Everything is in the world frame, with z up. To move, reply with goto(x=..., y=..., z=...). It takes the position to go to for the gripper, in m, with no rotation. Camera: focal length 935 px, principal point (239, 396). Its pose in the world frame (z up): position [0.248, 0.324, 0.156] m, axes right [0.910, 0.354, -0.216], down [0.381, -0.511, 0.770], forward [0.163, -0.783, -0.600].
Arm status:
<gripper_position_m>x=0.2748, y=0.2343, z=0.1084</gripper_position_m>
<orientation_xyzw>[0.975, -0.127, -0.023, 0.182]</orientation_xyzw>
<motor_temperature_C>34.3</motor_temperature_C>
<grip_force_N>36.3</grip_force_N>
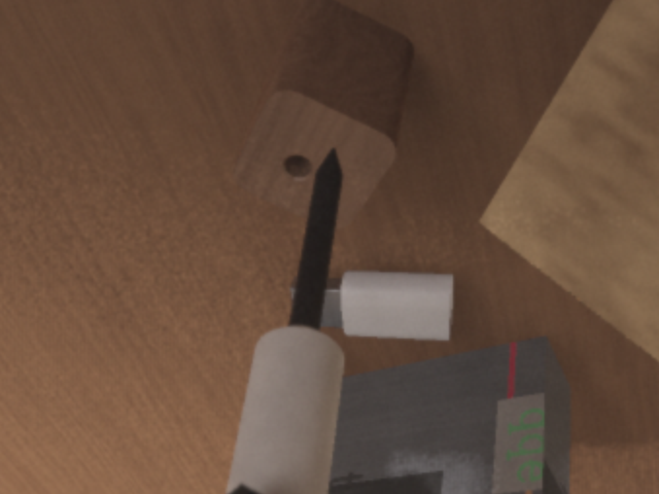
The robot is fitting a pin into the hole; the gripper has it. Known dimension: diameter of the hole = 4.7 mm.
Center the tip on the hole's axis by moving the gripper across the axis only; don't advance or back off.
goto(x=0.2725, y=0.2220, z=0.1084)

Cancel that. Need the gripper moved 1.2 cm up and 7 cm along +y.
goto(x=0.2748, y=0.3043, z=0.1204)
